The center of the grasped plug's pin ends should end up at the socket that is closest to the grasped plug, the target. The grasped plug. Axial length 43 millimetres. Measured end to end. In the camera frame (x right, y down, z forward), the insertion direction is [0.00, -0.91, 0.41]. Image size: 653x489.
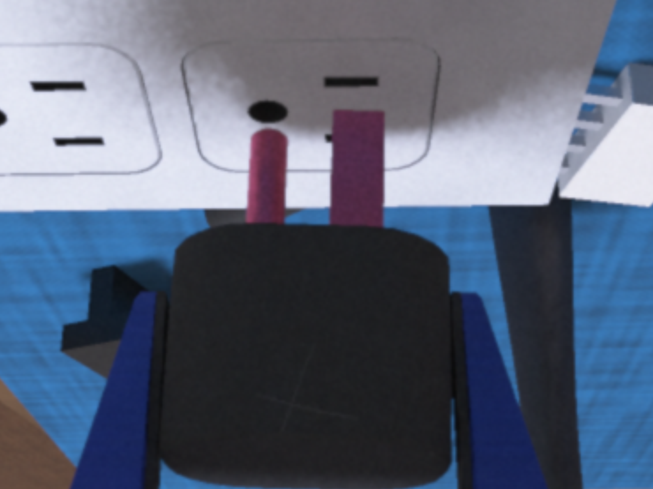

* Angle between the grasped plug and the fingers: 4°
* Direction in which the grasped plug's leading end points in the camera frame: [0.03, -0.94, 0.35]
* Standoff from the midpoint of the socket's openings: 7 mm
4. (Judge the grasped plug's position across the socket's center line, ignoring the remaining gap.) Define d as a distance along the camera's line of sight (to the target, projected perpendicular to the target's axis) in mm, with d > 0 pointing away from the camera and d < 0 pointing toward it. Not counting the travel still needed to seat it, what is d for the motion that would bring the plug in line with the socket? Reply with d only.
4
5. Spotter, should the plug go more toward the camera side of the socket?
No
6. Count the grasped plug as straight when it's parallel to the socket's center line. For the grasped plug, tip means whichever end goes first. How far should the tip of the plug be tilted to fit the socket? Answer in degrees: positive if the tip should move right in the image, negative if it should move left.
-2°
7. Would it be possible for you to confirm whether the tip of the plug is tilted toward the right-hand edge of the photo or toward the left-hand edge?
It is tilted toward the right-hand edge.
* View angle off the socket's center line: 55°
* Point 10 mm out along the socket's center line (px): (312, 176)
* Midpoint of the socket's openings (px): (312, 111)
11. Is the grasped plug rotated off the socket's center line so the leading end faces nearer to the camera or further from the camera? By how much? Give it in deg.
4° nearer
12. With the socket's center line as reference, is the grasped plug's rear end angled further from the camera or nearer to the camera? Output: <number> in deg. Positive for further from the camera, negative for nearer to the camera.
4
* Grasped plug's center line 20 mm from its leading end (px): (311, 283)
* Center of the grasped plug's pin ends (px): (316, 137)
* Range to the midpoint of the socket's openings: 15.2 cm
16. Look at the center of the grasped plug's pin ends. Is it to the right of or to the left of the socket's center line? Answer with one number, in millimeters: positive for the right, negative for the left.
0
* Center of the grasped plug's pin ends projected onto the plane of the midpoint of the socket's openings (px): (315, 91)
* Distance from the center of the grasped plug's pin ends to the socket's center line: 5 mm
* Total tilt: 4°
